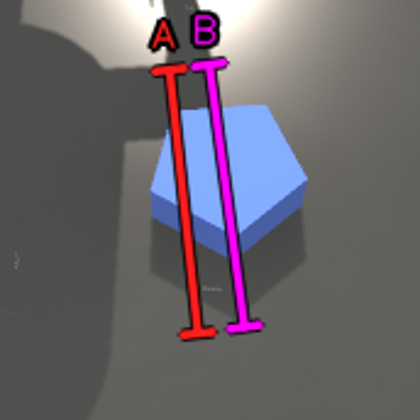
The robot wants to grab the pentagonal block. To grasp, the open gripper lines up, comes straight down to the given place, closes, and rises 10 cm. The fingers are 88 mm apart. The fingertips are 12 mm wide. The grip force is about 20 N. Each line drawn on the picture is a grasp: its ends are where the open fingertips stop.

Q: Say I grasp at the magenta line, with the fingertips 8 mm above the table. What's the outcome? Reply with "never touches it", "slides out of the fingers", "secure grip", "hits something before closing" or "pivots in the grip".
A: secure grip
